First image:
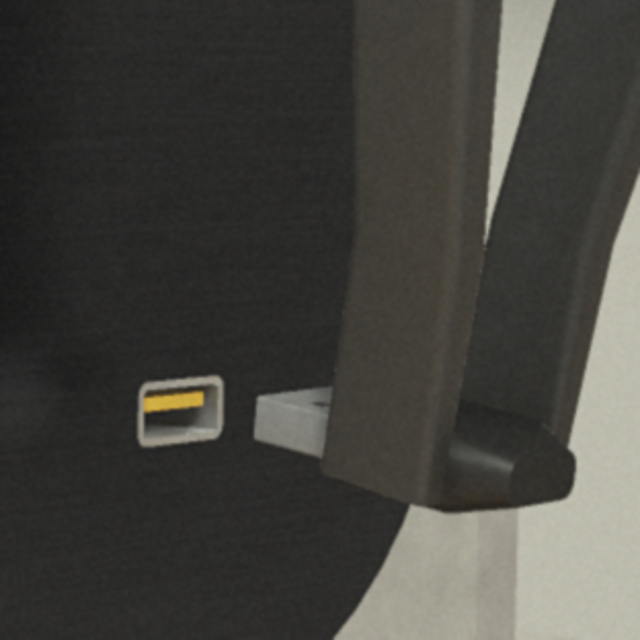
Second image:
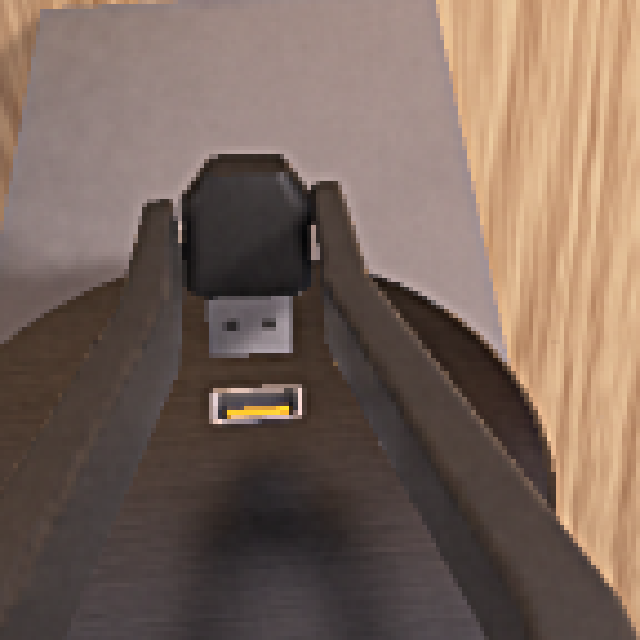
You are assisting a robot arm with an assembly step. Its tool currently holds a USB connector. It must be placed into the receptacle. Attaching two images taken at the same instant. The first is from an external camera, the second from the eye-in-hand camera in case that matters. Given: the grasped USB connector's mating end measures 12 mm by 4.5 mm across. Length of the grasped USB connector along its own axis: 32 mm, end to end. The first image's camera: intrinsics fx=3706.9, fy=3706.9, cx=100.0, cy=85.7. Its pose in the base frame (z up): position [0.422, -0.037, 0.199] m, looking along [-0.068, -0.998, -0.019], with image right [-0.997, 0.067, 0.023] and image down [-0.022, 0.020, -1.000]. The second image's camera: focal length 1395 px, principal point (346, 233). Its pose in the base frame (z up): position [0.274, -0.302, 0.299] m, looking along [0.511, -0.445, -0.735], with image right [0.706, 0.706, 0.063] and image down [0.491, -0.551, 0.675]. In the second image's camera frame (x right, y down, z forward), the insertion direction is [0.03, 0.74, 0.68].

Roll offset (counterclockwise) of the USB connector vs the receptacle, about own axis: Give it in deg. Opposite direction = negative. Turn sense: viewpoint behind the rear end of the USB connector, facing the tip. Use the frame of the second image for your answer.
+1.7
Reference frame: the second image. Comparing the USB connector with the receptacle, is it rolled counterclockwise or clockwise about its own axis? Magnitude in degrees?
1.7 degrees counterclockwise
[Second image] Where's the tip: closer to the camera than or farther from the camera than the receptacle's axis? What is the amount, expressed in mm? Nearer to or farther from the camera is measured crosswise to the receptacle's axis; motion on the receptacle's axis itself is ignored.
1 mm closer
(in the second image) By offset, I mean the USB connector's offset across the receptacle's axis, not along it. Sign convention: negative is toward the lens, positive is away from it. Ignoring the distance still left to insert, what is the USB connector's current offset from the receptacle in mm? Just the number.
-1
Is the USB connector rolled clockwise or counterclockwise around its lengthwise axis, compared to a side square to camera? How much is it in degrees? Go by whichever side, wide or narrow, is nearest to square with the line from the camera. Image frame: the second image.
1.2 degrees counterclockwise
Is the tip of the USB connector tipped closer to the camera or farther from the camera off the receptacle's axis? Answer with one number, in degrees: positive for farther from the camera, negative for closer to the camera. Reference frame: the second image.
-6.3
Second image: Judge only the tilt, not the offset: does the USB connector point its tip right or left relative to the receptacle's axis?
Left
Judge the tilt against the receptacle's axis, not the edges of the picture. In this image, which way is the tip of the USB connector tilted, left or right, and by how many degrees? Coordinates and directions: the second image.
Left, 3.8 degrees
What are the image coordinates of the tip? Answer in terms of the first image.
(292, 412)
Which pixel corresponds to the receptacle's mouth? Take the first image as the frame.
(180, 410)
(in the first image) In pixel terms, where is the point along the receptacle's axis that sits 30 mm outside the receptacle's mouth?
(418, 436)
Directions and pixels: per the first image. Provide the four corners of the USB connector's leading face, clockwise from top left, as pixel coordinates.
(256, 395), (332, 385), (327, 428), (251, 439)
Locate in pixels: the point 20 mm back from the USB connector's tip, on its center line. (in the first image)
(447, 453)
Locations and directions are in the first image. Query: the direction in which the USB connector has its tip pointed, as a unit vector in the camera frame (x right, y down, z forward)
[-0.73, -0.14, 0.67]
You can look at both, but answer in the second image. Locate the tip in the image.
(250, 345)
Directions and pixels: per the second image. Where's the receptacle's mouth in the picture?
(256, 404)
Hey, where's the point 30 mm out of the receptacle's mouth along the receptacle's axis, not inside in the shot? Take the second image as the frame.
(240, 264)
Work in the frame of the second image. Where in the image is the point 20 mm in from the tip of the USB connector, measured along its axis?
(247, 235)
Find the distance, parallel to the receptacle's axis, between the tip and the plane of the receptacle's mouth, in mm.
15 mm
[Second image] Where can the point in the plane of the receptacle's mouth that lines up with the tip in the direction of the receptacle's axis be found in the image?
(257, 409)
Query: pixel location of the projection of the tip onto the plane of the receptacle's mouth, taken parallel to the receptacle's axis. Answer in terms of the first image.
(180, 400)
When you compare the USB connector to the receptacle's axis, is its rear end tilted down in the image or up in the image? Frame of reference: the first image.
Down
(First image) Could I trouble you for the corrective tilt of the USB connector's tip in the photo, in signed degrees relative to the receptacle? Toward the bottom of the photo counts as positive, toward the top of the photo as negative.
+6.9°
